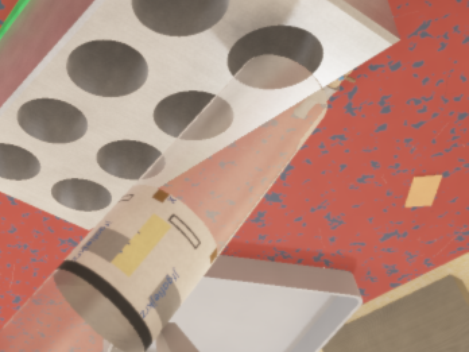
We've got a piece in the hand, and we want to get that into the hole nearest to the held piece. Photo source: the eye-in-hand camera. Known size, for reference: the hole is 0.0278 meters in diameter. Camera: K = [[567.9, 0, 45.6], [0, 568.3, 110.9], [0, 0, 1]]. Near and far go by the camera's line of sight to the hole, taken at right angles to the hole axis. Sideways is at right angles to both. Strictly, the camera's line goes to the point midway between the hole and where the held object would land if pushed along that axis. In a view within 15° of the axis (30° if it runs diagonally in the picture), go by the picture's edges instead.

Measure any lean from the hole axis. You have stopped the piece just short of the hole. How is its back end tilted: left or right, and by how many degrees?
Left, 31°
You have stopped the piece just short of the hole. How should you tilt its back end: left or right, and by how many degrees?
Right, 31°
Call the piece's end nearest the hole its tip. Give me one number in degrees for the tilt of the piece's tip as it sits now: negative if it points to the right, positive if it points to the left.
-31°
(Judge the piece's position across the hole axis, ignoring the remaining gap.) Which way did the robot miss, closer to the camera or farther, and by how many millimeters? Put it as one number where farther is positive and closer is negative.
+2.2 mm
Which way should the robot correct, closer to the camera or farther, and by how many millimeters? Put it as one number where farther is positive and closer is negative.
-2.2 mm
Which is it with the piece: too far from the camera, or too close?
Too far from the camera, 2.2 mm.
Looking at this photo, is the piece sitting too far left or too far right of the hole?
It's sitting too far right.
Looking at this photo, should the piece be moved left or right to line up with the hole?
It should be moved left.
